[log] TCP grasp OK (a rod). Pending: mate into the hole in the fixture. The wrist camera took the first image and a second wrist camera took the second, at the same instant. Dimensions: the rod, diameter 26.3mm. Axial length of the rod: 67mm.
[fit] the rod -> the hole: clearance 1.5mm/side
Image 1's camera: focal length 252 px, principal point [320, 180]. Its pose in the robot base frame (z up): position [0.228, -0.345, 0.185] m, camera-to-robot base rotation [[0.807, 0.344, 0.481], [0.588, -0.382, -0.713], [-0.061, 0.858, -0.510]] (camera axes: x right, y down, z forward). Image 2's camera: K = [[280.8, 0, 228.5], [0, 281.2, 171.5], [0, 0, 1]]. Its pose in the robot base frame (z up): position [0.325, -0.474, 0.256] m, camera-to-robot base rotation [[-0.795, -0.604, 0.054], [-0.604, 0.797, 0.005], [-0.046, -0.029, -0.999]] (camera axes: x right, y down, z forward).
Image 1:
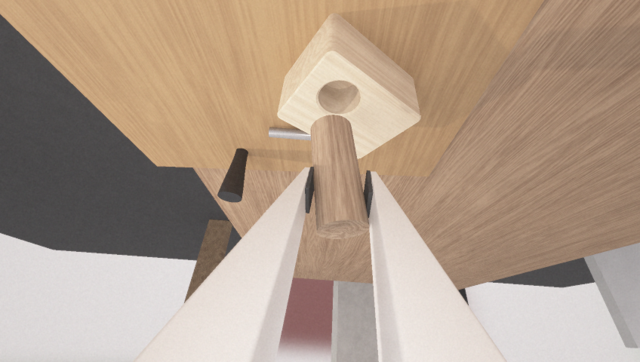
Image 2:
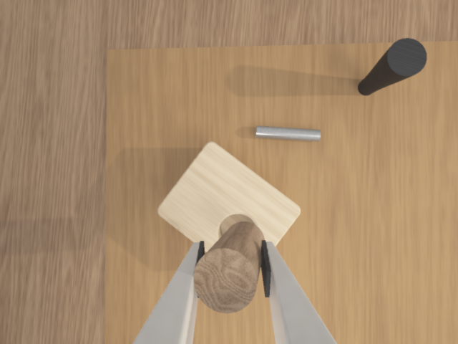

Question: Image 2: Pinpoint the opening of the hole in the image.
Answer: [237, 233]

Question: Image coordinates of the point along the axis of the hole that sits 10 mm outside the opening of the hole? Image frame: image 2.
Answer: [237, 236]

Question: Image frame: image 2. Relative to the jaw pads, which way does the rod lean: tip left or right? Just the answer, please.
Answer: right

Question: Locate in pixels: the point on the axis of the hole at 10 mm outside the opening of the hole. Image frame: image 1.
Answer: [338, 110]

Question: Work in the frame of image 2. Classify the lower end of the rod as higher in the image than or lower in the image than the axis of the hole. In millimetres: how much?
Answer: higher, 0.3 mm

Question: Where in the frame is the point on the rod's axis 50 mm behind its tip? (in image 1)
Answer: [339, 199]

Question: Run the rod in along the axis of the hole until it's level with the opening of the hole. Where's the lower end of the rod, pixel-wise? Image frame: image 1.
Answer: [332, 100]

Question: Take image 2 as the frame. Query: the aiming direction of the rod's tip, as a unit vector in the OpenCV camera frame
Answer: [0.17, 0.01, 0.98]

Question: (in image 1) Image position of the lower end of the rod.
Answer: [330, 130]

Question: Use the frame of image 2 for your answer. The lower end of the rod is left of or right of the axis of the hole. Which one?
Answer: right

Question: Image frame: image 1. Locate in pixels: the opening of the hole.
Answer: [339, 100]

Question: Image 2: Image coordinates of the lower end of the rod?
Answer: [244, 241]

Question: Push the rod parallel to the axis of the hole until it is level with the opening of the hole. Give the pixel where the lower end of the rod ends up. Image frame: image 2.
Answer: [244, 233]

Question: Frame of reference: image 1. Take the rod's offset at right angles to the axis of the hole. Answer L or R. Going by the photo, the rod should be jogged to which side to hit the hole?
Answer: R
